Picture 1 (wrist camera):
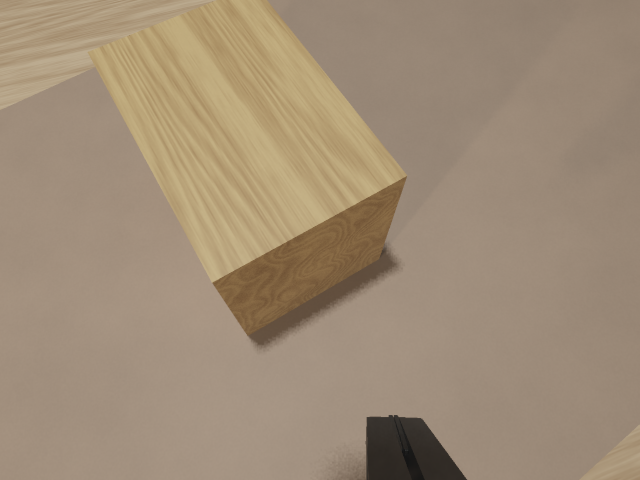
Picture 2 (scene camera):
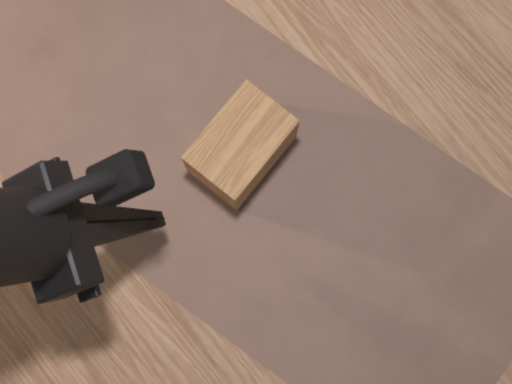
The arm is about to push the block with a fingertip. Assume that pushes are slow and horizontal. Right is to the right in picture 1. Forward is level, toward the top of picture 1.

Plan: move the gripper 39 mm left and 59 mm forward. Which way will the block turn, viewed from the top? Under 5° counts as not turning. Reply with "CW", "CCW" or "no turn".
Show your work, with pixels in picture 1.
The push goes from [392, 426] to [247, 209].
In picture 1, it goes mostly up.
The center of mass is at [251, 168]. Projected to the push's height, it's at [240, 125].
The push's line passes left of the center of mass.
Pushing up, left of the center of mass, turns it clockwise.
Answer: CW
